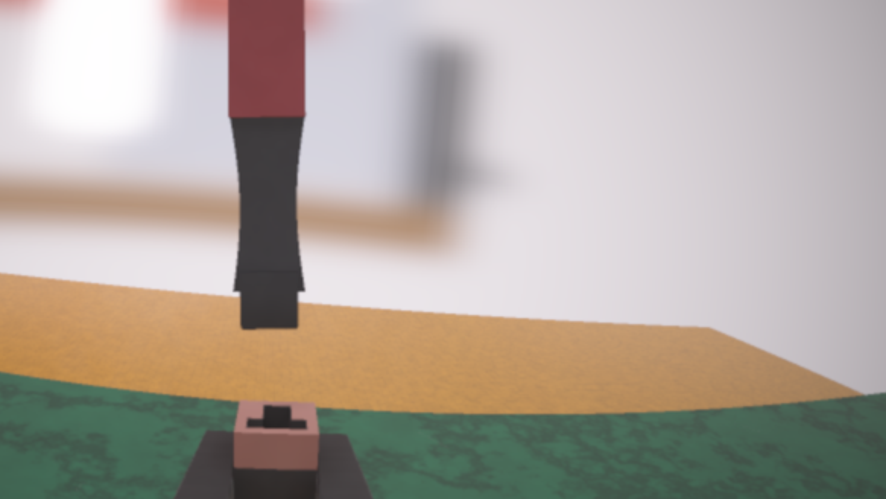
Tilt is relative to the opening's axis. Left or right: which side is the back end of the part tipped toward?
Left
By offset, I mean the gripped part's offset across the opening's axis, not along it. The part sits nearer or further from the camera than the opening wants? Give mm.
Nearer, 4.6 mm.
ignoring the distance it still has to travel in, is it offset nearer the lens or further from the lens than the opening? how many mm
nearer the lens, 4.6 mm
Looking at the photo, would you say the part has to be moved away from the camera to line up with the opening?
Yes
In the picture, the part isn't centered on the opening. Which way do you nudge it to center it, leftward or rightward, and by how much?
Rightward, 1.4 mm
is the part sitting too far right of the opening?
no
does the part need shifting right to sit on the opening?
yes
